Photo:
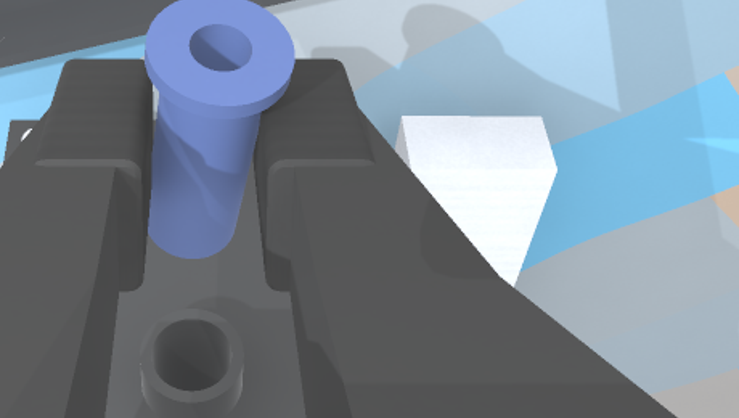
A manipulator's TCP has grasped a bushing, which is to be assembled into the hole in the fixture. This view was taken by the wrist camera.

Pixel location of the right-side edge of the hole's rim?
(231, 353)
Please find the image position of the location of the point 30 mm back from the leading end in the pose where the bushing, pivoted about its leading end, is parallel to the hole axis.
(188, 39)
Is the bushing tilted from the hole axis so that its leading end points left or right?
left
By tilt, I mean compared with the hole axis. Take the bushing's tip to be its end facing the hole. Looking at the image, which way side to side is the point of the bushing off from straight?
Left
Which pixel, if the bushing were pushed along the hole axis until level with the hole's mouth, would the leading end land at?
(191, 353)
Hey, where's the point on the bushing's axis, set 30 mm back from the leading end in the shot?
(219, 53)
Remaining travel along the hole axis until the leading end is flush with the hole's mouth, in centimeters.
3.14 cm
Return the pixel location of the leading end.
(190, 218)
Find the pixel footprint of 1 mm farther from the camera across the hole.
6.4
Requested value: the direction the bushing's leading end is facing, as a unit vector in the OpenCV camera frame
[-0.10, 0.66, 0.74]
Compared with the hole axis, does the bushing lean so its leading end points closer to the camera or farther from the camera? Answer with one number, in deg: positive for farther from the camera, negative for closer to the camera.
4
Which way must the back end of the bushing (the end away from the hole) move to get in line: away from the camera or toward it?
Away from the camera
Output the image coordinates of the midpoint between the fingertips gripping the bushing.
(203, 114)
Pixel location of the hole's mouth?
(191, 354)
